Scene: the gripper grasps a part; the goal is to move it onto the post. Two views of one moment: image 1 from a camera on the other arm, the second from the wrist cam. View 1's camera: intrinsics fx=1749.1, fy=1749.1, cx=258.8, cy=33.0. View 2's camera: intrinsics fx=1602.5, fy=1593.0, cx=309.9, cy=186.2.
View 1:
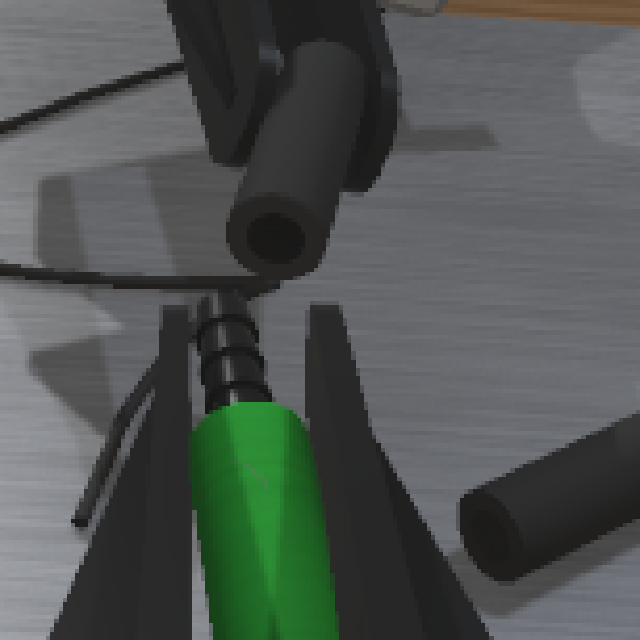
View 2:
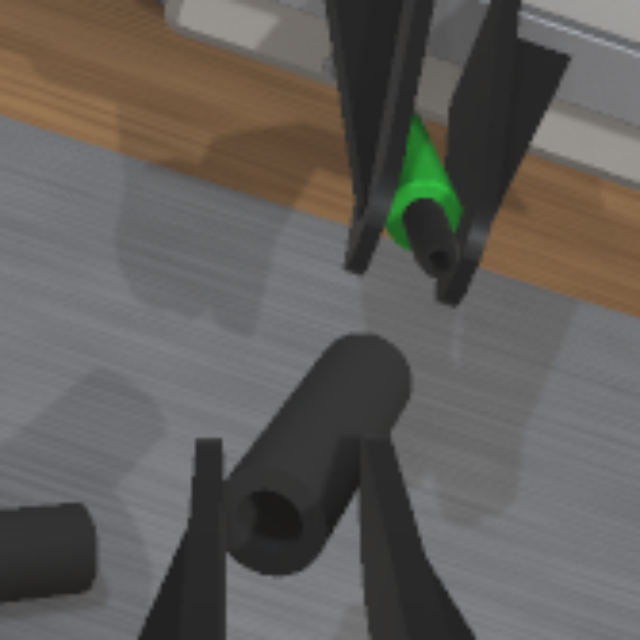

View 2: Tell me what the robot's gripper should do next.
Tilt the part's rear end 18° to the right and 7° further from the camera, pivoting on its leading end. Move the part 13 mm to the right and 3 mm nearer to the camera. Then slide it straight on.
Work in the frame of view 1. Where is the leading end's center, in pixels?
x=275, y=238
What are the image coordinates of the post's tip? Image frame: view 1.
x=221, y=309
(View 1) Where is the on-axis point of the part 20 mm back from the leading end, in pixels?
x=302, y=152
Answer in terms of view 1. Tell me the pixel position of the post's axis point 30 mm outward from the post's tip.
x=189, y=142
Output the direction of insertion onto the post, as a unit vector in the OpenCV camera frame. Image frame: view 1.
[0.14, 0.51, -0.85]
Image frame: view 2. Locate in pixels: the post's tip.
x=440, y=261
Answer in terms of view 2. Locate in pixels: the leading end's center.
x=365, y=377
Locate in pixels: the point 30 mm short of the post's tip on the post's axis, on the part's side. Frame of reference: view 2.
x=472, y=346
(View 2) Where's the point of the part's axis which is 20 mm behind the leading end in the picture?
x=321, y=442
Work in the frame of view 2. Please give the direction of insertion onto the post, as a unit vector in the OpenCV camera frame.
[-0.05, -0.29, 0.95]
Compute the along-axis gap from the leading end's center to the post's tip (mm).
24
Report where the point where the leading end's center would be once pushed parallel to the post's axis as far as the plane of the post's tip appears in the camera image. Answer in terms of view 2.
x=351, y=307
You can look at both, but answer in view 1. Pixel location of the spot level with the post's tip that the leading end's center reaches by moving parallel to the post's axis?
x=309, y=377
